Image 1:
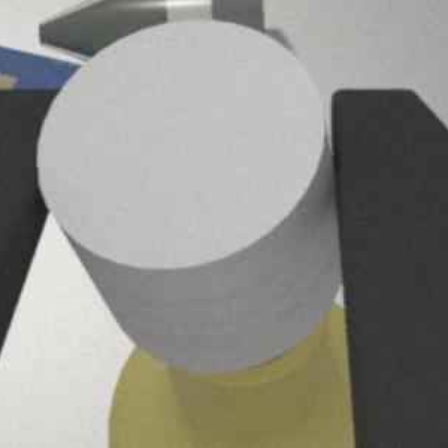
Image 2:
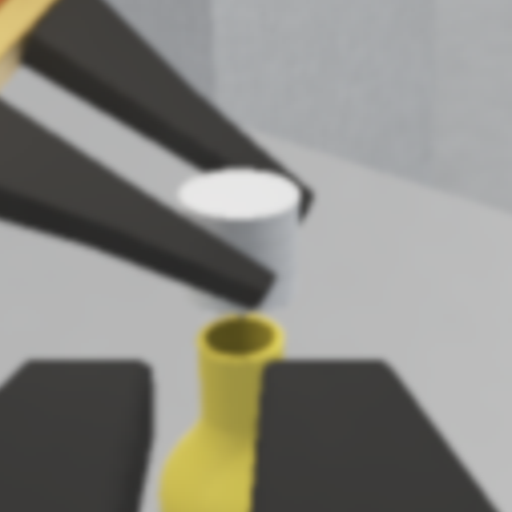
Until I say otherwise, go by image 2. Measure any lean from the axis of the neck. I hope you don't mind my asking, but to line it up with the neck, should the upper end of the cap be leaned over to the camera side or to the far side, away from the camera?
Camera side
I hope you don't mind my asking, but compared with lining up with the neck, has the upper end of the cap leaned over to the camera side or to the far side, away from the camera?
Far side
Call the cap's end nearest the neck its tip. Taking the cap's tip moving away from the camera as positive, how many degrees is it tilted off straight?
-6°
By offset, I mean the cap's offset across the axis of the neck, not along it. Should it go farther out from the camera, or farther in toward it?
Farther in toward the camera, 0.9 mm.
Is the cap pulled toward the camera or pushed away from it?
pushed
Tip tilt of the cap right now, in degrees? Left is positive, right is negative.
+2°
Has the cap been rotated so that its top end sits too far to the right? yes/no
yes
